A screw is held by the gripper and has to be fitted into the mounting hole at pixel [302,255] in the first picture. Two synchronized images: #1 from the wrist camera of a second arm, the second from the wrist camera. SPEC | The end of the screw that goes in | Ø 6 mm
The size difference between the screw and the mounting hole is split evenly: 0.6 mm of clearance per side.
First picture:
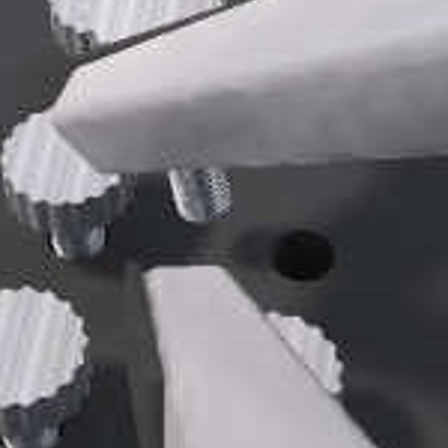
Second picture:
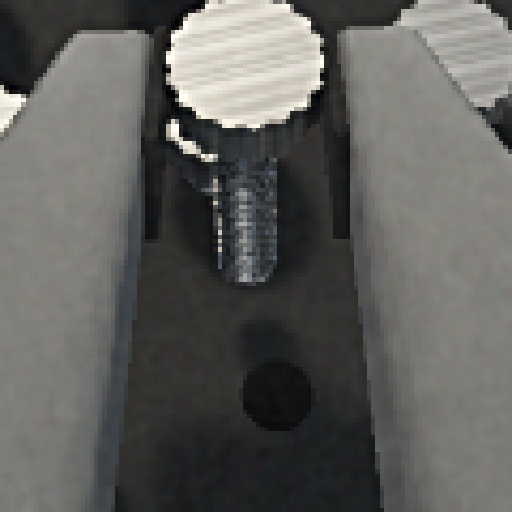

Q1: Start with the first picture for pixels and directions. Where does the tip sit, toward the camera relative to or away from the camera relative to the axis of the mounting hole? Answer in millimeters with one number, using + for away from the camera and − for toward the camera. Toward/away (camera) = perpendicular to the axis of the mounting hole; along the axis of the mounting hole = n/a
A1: 0.8
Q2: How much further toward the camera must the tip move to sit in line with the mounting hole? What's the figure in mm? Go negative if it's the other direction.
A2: 0.8
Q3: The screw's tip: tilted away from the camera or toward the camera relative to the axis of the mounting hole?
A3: Away
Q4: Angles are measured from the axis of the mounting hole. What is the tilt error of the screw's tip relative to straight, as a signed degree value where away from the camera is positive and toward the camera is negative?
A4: +2°
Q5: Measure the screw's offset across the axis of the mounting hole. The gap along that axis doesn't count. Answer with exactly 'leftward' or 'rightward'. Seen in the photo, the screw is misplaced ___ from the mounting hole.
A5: leftward
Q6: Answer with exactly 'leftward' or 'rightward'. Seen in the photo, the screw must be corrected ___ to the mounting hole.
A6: rightward
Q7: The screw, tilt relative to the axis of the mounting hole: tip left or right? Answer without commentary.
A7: Right
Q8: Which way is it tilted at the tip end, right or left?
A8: right
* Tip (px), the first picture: (204, 202)
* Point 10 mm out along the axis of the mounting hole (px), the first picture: (299, 194)
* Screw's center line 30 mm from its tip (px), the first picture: (156, 12)
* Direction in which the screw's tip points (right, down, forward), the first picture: [0.20, 0.77, 0.60]
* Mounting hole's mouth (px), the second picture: (277, 395)
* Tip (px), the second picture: (246, 259)
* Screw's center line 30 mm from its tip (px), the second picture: (245, 74)
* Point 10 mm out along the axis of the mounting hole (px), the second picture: (286, 348)
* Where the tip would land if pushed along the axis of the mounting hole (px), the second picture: (240, 301)
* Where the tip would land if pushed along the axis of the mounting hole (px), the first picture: (209, 255)
